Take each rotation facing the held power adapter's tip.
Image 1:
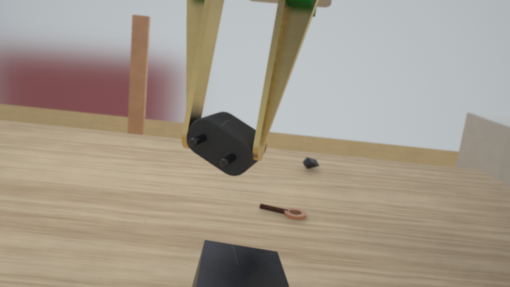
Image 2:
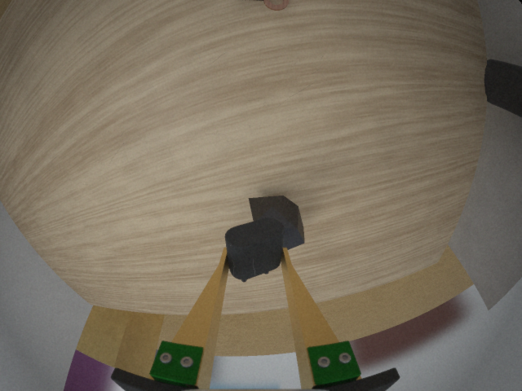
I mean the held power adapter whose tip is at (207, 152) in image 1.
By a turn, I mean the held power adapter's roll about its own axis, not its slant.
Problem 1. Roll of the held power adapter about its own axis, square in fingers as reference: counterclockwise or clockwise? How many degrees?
24° clockwise
